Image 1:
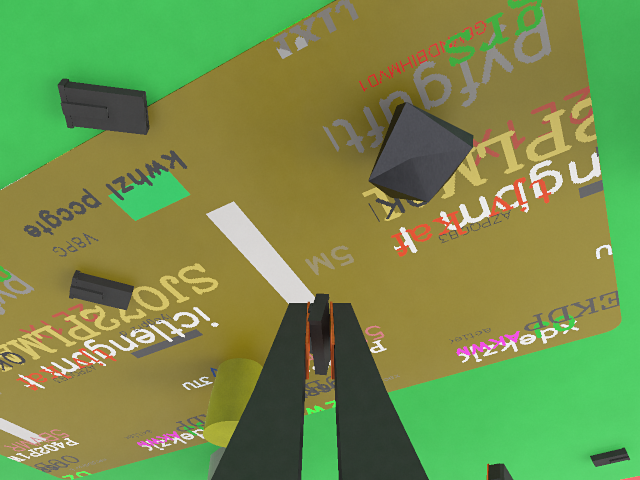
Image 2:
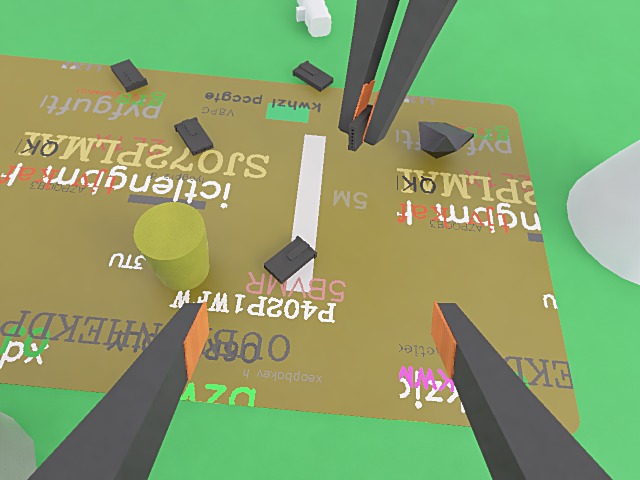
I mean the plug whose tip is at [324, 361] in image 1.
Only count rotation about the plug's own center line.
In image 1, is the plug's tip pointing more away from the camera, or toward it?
Away

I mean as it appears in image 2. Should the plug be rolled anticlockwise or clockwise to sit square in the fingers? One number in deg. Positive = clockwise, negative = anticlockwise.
11
